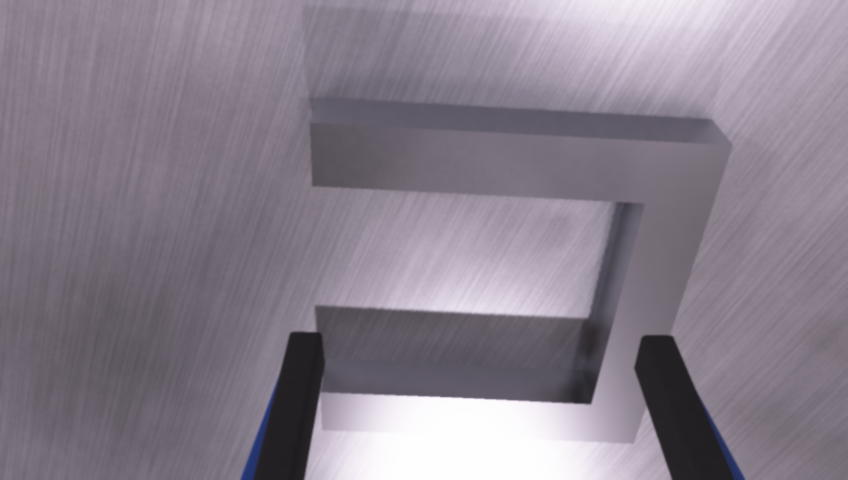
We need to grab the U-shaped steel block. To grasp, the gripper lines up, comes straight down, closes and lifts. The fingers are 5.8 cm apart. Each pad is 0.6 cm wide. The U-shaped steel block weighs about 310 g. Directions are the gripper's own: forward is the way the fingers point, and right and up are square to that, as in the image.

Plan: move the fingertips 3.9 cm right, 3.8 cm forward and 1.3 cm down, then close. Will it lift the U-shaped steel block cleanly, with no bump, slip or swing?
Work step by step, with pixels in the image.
Open fingertips: (510, 282) and (752, 285)
Their height above the table: 0.4 cm
Way in: clear.
The fingers overlap it by 0.8 cm from their tips.
Width at the pads: 1.4 cm
Once gripped, the pads press on it head-on.
Weight: about 310 g
Center of mass: (533, 293), 2.7 cm horizontally from the middle of where it's gripped
The pads can hold that.
Answer: Yes.
